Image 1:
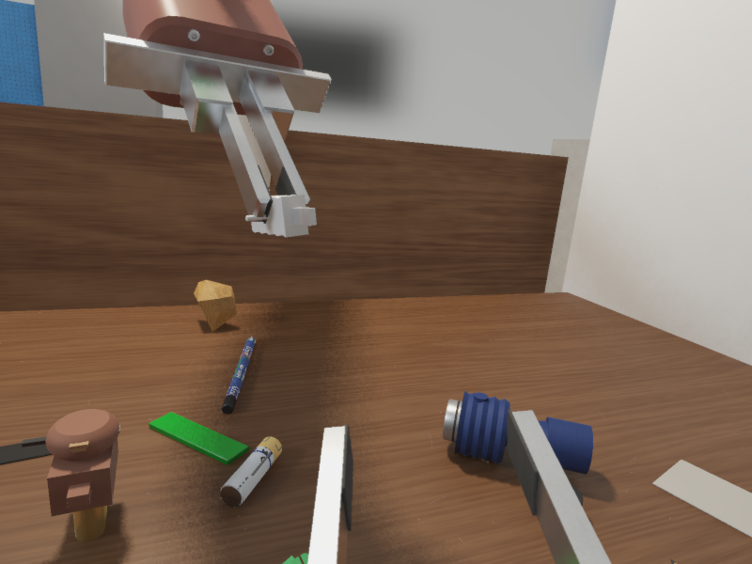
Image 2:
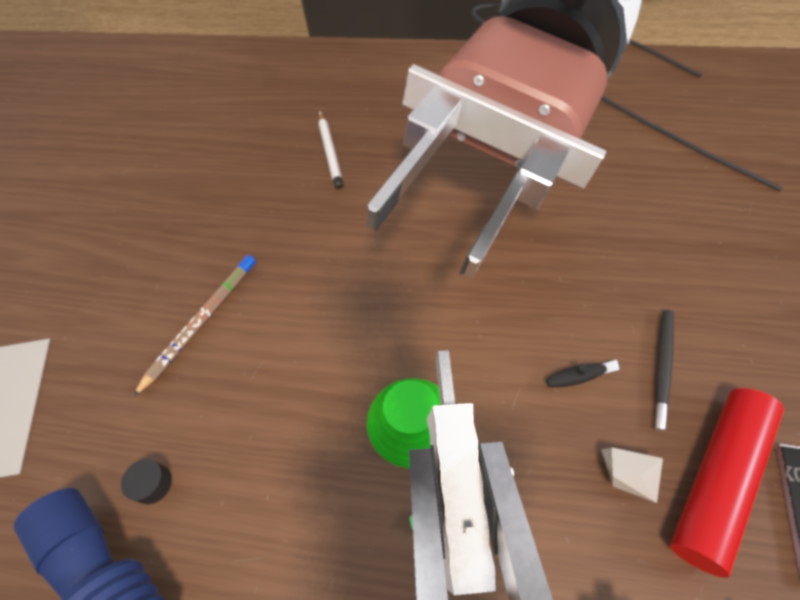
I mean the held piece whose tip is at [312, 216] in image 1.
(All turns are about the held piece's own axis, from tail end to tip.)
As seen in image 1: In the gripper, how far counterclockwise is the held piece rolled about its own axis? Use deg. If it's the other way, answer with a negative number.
6

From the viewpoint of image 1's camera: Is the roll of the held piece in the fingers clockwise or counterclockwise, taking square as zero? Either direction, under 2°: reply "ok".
Counterclockwise
